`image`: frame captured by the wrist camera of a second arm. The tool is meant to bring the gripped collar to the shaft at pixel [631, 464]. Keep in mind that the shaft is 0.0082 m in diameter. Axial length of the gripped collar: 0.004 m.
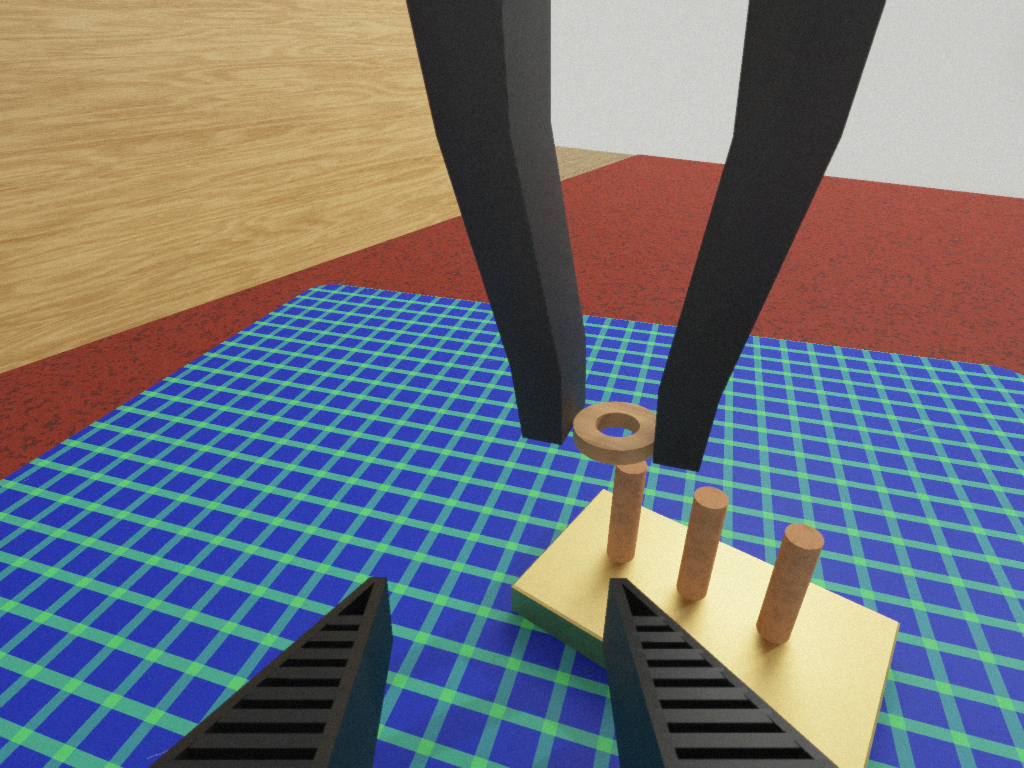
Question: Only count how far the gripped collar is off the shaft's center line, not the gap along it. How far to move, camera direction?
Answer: 19.3 mm away from the camera.

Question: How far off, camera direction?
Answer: 19.3 mm too close to the camera.

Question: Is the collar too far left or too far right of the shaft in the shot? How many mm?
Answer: Left, 4.2 mm

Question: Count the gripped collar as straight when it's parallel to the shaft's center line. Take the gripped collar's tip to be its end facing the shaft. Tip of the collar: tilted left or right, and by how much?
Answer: Right by 3°

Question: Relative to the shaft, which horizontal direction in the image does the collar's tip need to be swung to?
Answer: Left
